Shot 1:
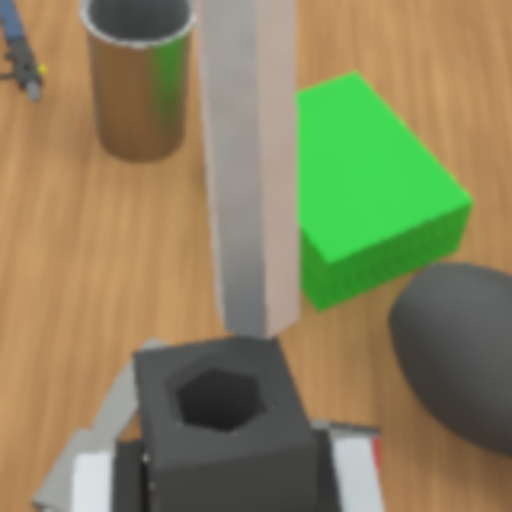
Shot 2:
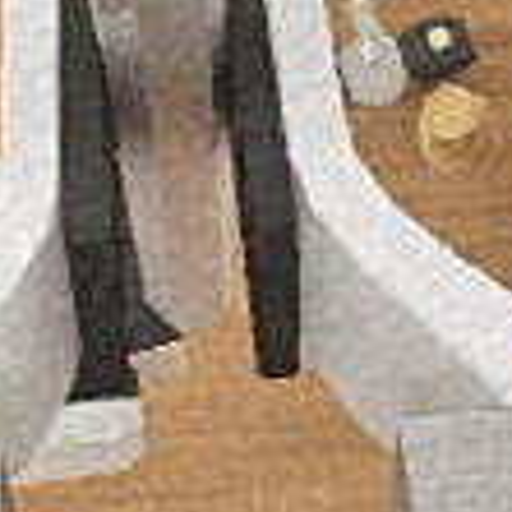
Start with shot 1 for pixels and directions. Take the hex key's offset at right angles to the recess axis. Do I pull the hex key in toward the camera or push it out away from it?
Pull it in toward the camera, 9 mm.
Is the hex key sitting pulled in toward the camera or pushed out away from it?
Pushed out away from the camera, 9 mm.
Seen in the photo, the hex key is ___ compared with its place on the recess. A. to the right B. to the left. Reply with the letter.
A
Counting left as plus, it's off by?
-3 mm
